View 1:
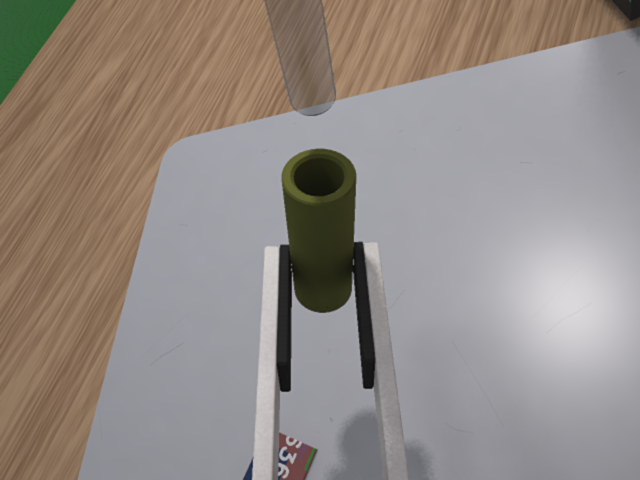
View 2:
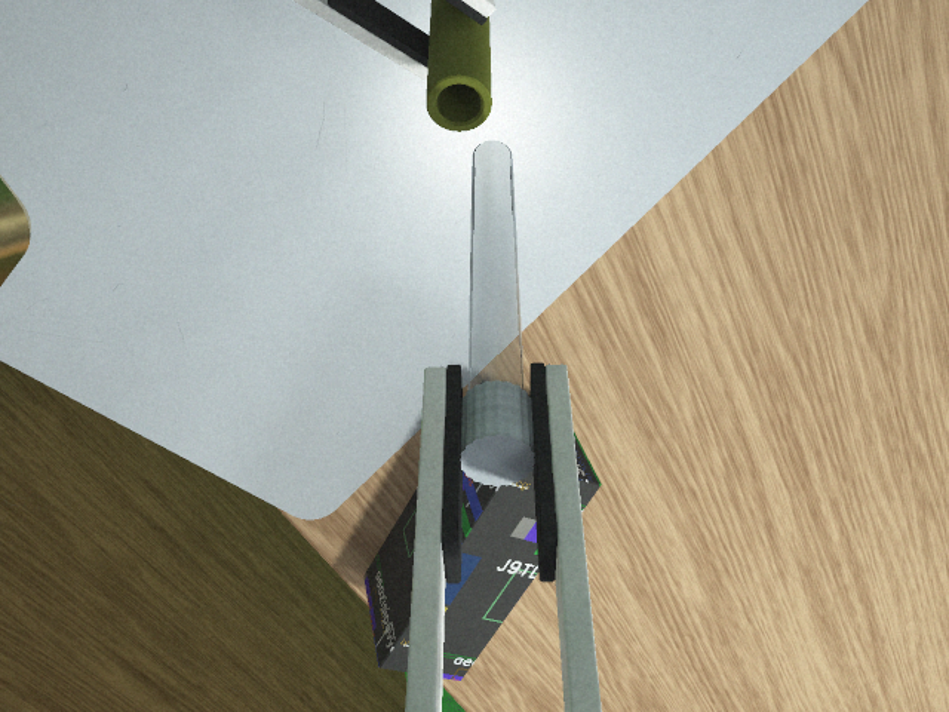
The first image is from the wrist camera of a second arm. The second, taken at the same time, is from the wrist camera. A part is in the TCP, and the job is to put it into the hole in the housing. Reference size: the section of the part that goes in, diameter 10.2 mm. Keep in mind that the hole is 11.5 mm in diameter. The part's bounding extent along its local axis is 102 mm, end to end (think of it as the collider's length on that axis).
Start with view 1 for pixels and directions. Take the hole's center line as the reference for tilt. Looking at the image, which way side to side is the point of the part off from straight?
Right
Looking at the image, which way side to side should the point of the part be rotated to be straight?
Left
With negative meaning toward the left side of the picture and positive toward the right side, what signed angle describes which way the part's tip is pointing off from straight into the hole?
+6°
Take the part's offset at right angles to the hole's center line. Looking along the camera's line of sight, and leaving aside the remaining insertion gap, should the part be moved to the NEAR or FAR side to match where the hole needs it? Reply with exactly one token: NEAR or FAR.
NEAR
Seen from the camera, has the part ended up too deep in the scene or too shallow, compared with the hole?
Too deep
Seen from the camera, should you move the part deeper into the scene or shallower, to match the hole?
Shallower
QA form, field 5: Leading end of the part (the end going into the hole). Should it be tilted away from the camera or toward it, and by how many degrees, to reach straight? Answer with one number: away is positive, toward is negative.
-6°
